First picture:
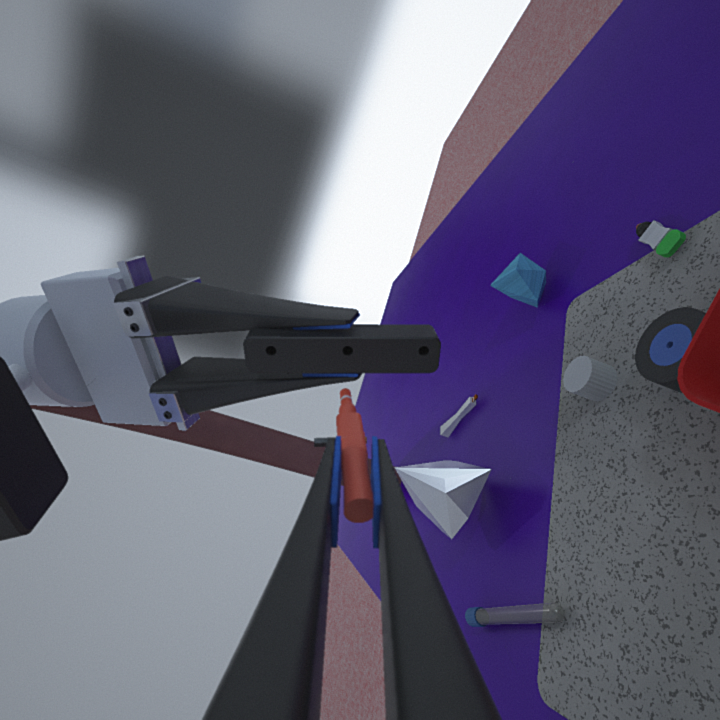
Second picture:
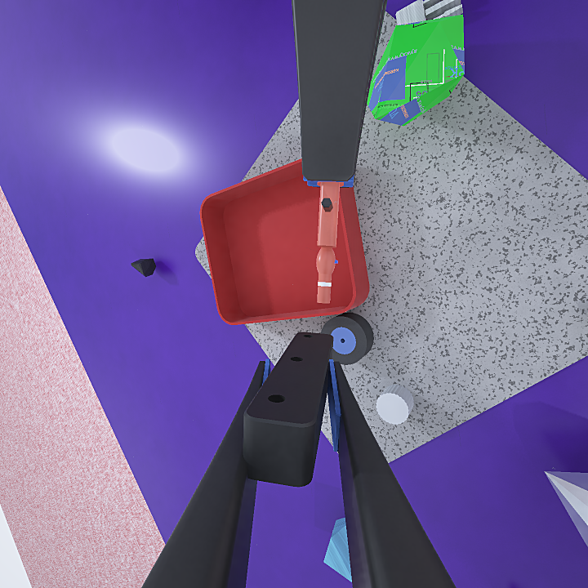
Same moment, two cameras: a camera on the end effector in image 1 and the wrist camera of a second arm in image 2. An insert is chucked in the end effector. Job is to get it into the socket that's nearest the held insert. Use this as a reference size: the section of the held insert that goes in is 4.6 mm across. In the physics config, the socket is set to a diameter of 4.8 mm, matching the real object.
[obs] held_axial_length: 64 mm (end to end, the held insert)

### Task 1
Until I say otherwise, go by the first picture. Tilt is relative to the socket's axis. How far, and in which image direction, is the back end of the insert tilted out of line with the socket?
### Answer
4° to the right
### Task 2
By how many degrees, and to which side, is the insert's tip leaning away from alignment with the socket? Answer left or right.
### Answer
4 degrees, left
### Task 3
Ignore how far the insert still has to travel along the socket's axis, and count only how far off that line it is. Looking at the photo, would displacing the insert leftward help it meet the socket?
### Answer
No
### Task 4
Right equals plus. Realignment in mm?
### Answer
1.0 mm
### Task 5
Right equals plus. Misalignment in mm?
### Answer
-1.0 mm
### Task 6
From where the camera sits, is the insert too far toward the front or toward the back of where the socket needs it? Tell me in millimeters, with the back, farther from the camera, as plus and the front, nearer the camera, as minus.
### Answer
+8.6 mm
